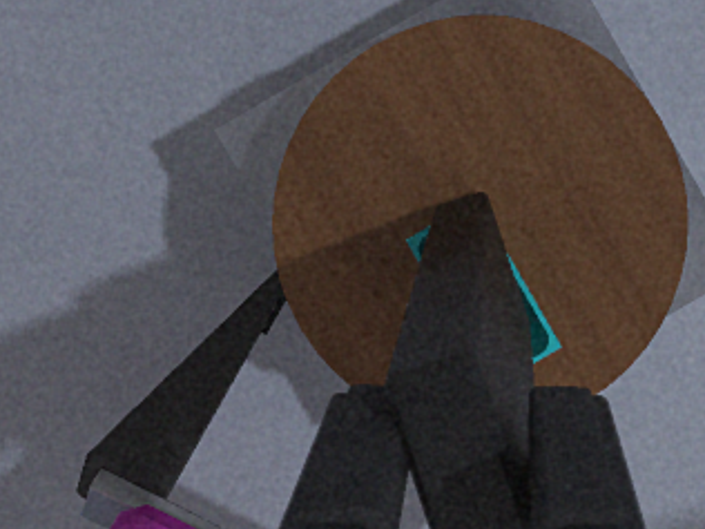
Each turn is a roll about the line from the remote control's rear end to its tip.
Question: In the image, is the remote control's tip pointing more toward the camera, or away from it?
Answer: Away
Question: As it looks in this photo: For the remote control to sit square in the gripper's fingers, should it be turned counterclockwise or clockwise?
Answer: Clockwise
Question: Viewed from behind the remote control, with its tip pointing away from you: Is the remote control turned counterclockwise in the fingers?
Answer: Yes
